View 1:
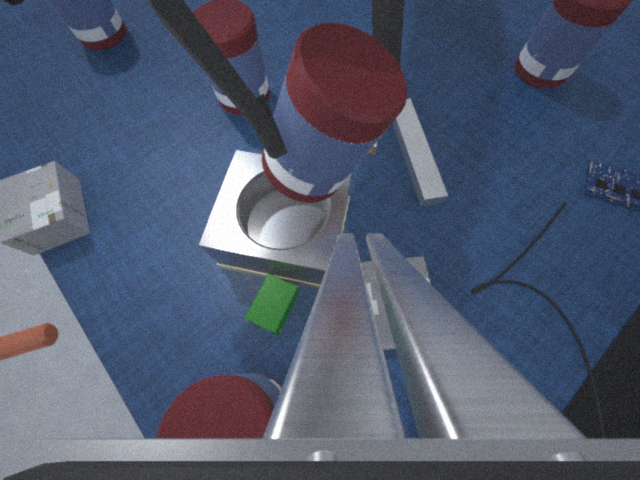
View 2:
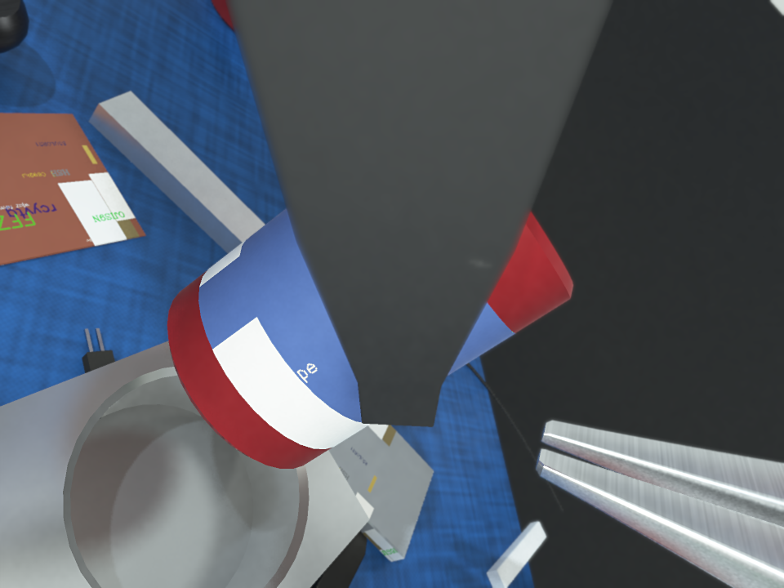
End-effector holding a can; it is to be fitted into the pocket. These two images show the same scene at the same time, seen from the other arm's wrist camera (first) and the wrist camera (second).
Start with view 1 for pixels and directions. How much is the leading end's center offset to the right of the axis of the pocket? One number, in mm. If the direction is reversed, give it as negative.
+17.3
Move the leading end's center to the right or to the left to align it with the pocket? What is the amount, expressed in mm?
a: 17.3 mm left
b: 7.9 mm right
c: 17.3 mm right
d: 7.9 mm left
a
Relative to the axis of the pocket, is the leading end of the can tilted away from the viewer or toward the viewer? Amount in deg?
Away, 6°
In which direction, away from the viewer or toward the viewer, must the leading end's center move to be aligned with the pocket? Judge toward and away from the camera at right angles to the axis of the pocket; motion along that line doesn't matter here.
Toward
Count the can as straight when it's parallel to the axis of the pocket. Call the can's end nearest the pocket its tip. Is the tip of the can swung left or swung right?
It's swung left.
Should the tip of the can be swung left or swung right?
It should be swung right.
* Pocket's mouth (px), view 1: [283, 205]
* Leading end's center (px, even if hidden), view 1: [302, 166]
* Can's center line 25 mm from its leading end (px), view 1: [315, 142]
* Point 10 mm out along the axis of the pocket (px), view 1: [281, 198]
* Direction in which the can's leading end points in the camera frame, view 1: [-0.34, 0.33, 0.88]
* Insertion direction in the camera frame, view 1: [0.02, 0.39, 0.92]
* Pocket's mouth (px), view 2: [206, 484]
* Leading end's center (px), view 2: [247, 375]
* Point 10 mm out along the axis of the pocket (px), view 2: [226, 474]
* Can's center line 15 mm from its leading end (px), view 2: [293, 343]
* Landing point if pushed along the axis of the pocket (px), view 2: [204, 404]
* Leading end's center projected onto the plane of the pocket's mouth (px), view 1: [304, 186]
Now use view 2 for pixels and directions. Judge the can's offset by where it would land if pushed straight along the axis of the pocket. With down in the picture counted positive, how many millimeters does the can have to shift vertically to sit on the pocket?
18.3 mm
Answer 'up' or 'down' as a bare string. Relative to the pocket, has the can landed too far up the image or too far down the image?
up
